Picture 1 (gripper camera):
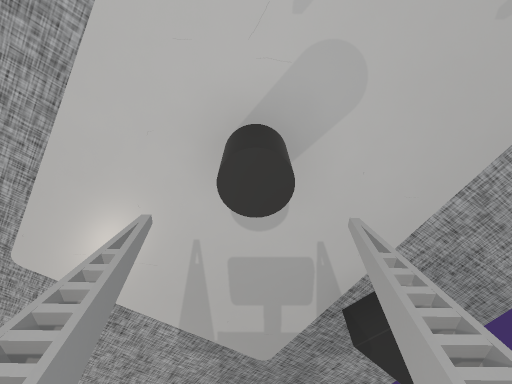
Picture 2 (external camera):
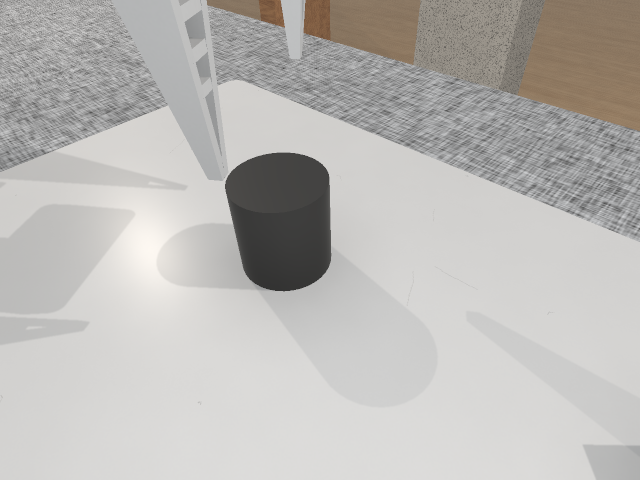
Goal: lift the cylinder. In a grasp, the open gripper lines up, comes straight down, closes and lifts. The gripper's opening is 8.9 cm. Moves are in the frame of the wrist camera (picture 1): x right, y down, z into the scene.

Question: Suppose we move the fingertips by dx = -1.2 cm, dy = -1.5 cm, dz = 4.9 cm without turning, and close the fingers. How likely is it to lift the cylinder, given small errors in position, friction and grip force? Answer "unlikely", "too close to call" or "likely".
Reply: too close to call

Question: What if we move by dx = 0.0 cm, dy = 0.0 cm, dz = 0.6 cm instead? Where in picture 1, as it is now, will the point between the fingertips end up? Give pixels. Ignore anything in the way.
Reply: (251, 219)

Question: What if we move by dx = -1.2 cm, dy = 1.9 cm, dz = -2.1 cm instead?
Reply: (218, 275)

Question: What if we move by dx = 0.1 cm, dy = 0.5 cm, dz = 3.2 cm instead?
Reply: (254, 222)
